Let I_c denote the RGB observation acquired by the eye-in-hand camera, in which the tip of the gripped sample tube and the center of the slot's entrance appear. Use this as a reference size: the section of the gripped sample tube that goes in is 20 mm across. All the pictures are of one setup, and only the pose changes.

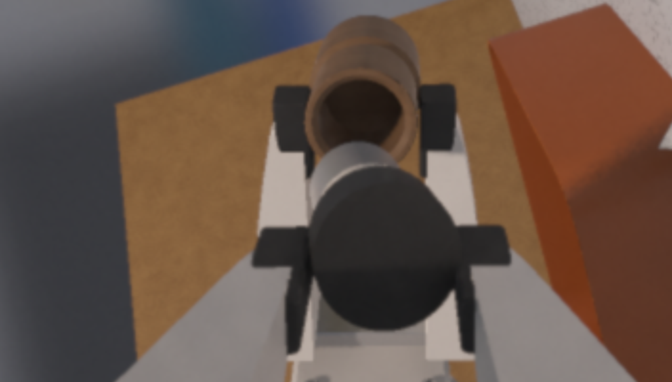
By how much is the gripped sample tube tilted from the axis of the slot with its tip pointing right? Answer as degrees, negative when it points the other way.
-7

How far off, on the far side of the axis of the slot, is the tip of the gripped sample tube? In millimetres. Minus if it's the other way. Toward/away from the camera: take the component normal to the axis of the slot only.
+7.0

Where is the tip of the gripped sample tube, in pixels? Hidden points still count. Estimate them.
[356, 187]

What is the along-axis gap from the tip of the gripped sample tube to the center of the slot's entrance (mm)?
21.5

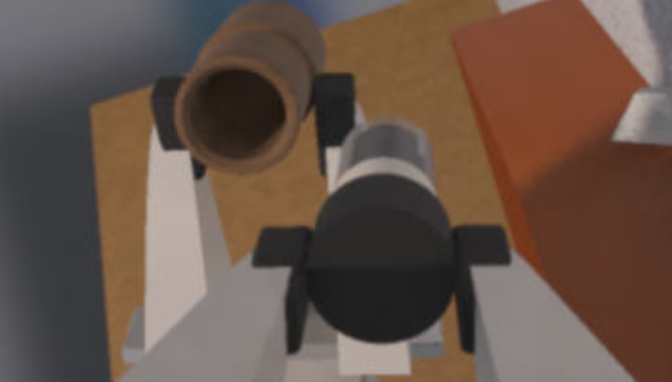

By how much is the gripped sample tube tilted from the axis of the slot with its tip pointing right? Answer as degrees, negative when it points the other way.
0

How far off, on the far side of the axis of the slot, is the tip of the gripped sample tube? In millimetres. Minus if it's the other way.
+0.2

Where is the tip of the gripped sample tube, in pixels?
[387, 159]

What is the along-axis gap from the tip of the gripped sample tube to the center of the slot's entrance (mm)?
0.9

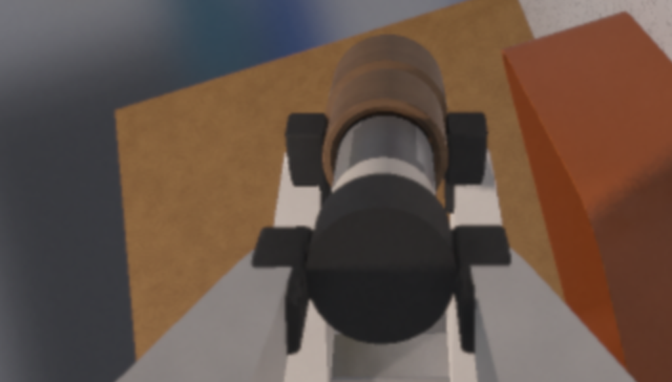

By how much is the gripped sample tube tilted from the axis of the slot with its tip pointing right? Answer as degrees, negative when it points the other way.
0

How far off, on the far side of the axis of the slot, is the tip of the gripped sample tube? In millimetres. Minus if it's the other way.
0.0

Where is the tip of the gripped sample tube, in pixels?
[385, 159]

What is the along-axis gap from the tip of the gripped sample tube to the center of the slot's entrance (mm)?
0.1

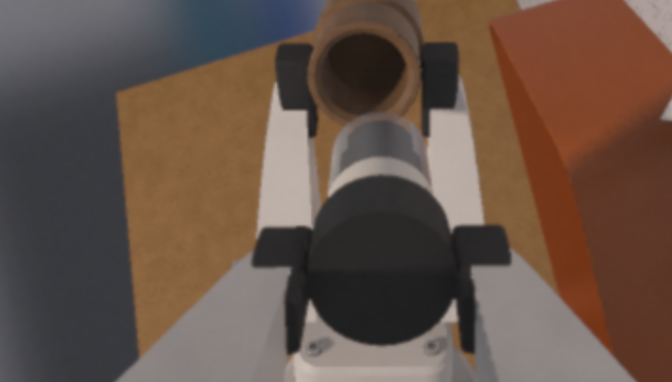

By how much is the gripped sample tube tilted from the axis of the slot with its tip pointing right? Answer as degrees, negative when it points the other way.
-2

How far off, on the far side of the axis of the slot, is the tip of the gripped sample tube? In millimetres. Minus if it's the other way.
+9.6

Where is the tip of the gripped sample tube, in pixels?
[380, 154]

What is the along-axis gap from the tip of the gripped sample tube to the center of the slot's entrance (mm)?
24.1
